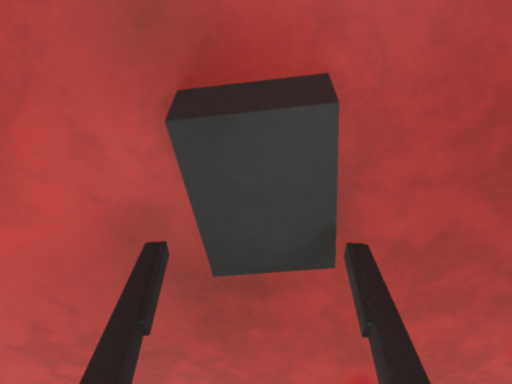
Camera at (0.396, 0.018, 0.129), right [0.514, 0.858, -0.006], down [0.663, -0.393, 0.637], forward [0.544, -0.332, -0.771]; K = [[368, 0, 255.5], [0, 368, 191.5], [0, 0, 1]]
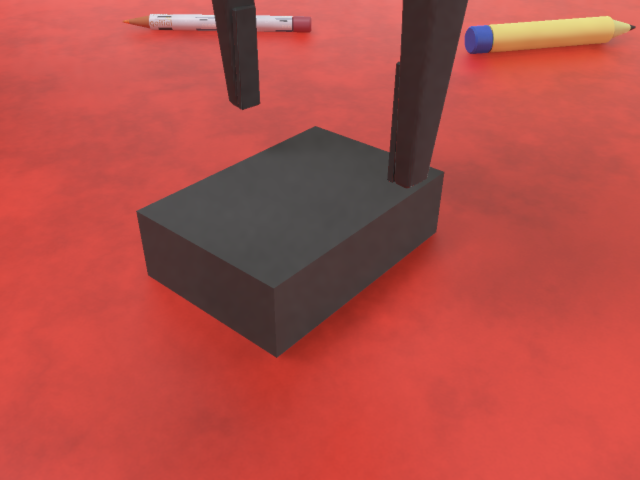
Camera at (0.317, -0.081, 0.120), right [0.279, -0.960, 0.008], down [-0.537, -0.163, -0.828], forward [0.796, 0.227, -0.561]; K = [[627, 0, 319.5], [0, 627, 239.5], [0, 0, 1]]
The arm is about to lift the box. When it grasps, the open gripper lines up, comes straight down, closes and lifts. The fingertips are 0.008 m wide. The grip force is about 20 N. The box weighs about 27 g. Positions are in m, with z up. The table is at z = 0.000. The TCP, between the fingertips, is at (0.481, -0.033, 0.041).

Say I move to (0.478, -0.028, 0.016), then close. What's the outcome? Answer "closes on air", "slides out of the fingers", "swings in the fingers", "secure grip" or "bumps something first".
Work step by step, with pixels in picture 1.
Open fingertips: (186, 193) and (343, 194)
Their height above the table: 0.016 m
Way in: clear.
The fingers overlap it by 0.008 m from their tips.
Width at the pads: 0.056 m
Once gripped, the pads press on it about 5° from head-on.
Weight: about 27 g
Center of mass: (263, 187), 0.000 m horizontally from the middle of where it's gripped
The pads can hold that.
Answer: secure grip

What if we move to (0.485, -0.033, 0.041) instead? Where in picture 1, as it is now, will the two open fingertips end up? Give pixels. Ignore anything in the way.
(176, 254) and (349, 256)

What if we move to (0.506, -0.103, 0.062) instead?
(65, 379) and (218, 381)

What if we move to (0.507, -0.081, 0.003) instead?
(144, 254) and (265, 255)
